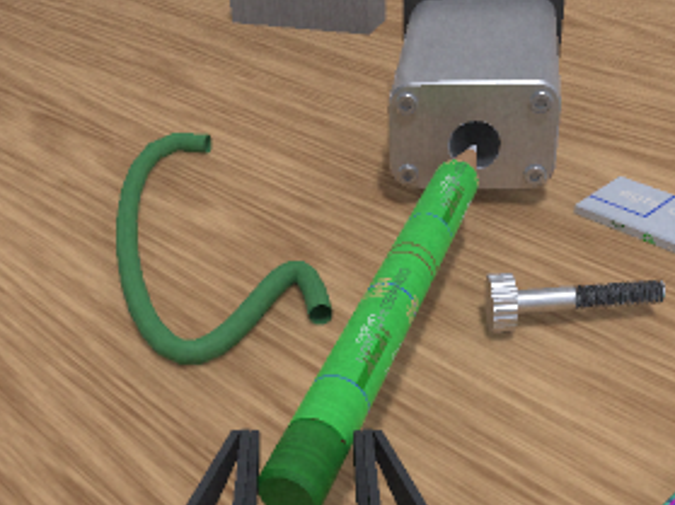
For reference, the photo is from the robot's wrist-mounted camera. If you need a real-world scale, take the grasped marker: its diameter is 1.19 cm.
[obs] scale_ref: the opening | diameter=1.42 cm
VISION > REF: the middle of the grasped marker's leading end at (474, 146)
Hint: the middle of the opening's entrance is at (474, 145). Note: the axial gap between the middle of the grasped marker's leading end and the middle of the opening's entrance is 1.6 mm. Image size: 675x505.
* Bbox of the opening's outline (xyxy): [449, 122, 500, 168]
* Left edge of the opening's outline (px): (449, 144)
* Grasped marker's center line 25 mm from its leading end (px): (453, 185)
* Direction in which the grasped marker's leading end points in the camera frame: [0.35, -0.61, 0.71]
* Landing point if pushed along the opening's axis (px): (474, 144)
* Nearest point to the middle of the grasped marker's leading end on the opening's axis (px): (474, 148)

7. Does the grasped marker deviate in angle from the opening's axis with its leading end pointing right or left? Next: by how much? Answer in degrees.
10° right

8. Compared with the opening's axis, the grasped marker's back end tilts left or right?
Left

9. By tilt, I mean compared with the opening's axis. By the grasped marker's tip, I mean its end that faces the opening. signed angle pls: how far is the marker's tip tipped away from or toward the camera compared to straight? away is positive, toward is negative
+3°

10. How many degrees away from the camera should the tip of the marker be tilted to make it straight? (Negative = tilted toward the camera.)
-3°
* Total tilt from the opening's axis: 11°
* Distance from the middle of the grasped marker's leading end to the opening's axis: 0.5 mm
